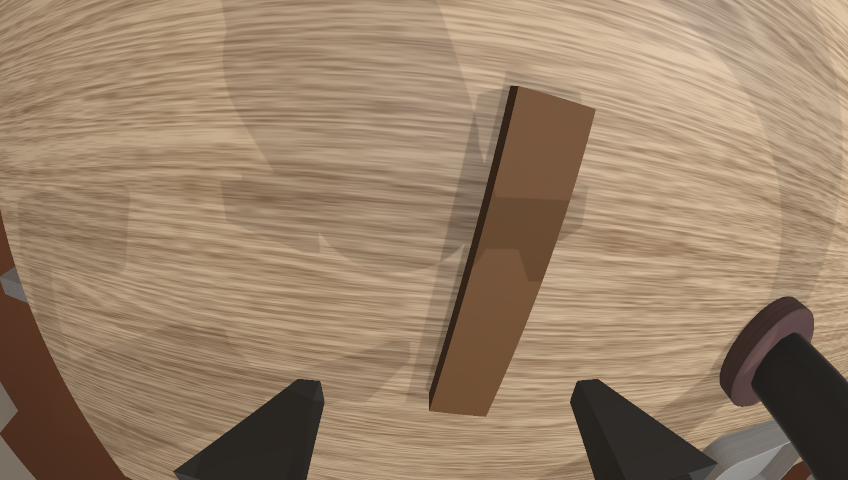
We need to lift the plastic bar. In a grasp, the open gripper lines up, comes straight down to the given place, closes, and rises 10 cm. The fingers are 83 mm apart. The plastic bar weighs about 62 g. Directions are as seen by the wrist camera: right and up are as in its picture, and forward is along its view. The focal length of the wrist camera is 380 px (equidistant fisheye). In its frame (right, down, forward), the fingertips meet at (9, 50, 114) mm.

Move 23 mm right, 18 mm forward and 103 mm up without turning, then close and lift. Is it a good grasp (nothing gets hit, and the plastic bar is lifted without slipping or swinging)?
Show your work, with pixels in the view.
Open fingertips: (396, 92) and (608, 107)
Their height above the table: 8 mm
Way in: clear.
The fingers overlap it by 6 mm from their tips.
Width at the pads: 31 mm
Once gripped, the pads press on it head-on.
Weight: about 62 g
Center of mass: (500, 281), 78 mm horizontally from the middle of where it's gripped
The pads can hold that.
Answer: Yes
